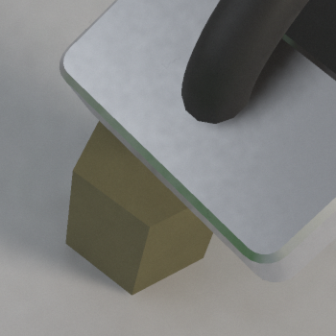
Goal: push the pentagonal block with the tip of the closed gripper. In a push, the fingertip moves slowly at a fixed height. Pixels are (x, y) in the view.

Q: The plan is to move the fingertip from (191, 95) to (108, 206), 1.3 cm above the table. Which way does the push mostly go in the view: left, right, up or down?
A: down

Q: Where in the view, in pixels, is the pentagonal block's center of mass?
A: (143, 197)

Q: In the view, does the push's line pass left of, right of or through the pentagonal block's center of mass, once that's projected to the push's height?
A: Left of it

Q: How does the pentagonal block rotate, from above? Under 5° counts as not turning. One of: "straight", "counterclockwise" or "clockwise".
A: counterclockwise
